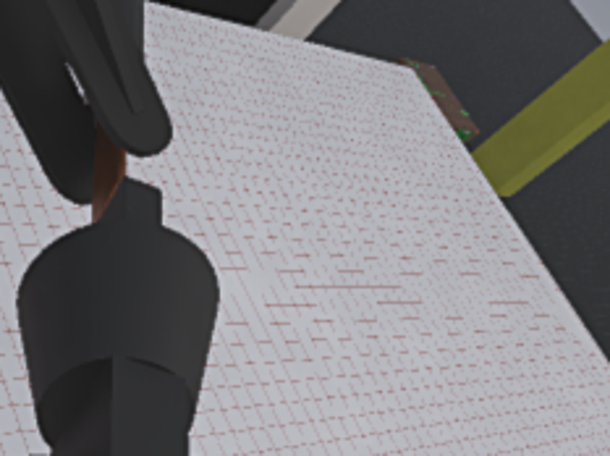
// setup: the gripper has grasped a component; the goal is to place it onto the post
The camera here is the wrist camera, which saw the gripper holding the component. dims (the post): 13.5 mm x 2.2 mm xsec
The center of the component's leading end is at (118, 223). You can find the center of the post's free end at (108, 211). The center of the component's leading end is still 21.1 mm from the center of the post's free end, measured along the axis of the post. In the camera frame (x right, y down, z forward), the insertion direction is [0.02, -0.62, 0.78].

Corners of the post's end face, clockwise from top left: (116, 181), (128, 185), (99, 241), (88, 237)
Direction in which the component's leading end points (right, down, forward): [0.02, -0.63, 0.77]
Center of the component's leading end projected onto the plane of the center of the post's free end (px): (120, 148)
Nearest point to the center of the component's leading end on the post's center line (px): (105, 290)

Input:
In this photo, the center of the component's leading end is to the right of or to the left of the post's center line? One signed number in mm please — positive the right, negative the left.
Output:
+1.8

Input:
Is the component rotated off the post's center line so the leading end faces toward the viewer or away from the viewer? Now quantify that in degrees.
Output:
Toward, 1°

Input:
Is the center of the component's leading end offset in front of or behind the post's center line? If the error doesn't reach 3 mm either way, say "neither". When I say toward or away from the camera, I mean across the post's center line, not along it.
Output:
In front

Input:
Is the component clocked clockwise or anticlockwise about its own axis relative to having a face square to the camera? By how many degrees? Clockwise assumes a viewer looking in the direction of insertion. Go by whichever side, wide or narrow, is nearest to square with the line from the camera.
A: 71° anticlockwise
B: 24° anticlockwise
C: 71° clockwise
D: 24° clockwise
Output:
D
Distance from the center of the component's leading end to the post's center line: 13.5 mm
